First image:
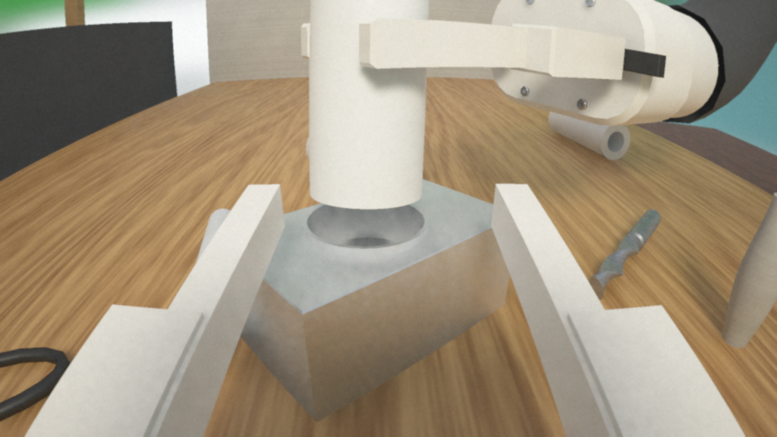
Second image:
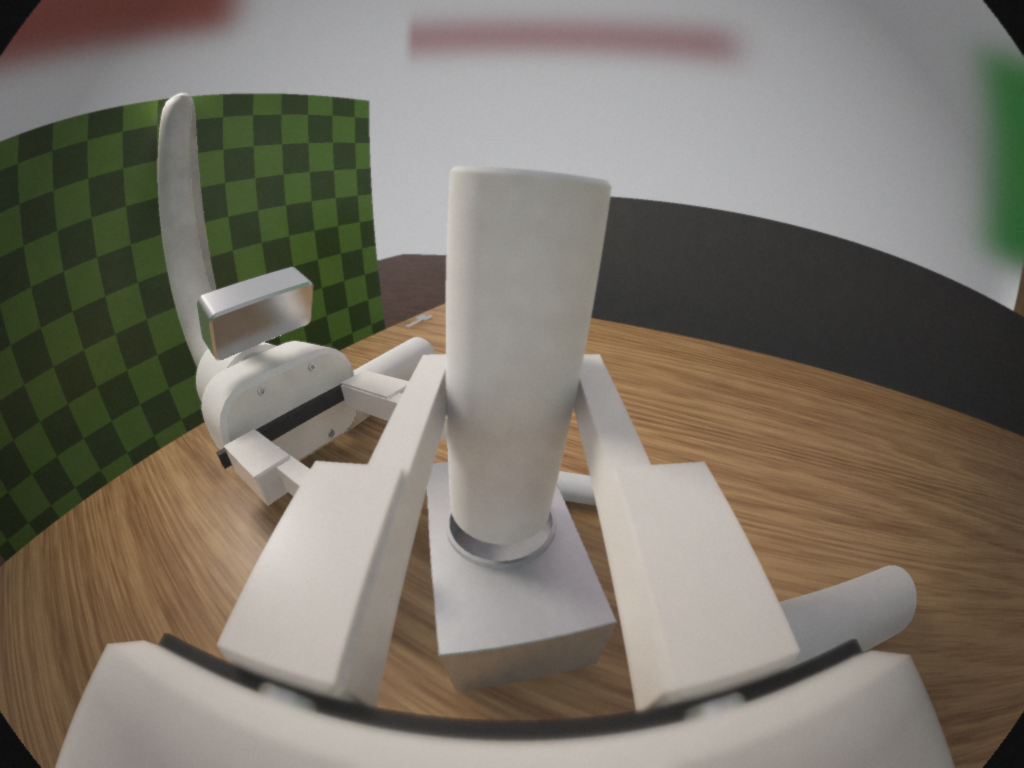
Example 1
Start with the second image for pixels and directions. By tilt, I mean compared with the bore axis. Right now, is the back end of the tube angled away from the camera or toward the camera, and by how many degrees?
Toward the camera, 4 degrees

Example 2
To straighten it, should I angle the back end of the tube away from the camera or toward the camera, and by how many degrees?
Away from the camera, 4 degrees

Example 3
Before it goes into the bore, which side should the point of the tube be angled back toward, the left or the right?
It should be angled back toward the right.

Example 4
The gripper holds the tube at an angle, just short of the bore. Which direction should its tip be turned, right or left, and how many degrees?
Right, 5 degrees
